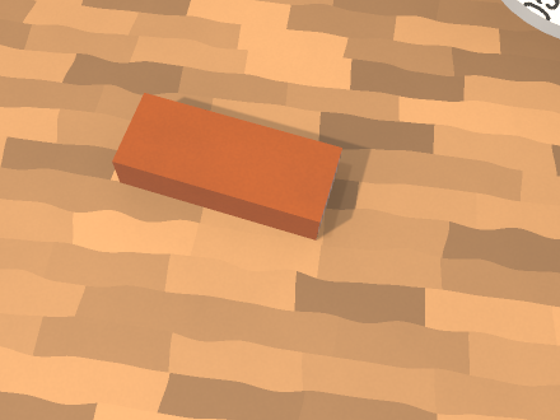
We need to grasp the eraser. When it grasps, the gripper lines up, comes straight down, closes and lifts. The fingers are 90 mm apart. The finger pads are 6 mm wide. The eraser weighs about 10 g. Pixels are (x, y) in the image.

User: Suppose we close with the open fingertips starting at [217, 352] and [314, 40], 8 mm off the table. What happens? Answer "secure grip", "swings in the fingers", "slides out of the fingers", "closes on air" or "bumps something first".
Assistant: secure grip
